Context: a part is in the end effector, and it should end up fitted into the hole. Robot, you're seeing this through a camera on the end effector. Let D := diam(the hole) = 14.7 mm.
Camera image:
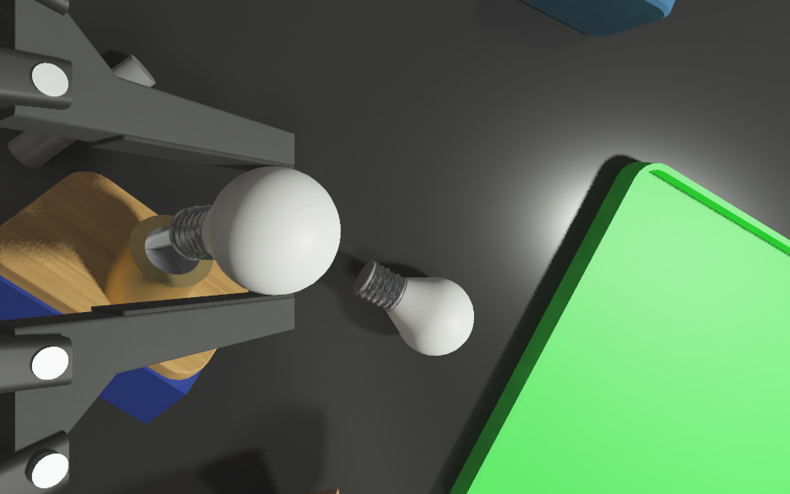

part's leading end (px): [192, 233]
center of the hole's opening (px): [173, 250]
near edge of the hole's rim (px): [158, 268]
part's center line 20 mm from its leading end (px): [243, 231]
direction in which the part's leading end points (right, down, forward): [-0.82, 0.00, 0.57]
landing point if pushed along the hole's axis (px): [174, 255]
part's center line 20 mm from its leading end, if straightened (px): [225, 191]

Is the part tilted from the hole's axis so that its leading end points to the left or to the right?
left

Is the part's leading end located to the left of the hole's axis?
no

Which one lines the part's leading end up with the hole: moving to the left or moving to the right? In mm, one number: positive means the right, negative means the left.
-1.0

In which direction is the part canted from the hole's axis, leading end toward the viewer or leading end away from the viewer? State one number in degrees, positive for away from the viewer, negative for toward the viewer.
14.5

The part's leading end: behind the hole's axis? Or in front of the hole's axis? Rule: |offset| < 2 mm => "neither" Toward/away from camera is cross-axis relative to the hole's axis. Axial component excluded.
neither

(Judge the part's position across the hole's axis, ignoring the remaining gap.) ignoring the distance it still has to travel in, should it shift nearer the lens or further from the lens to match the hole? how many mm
further from the lens, 1.1 mm
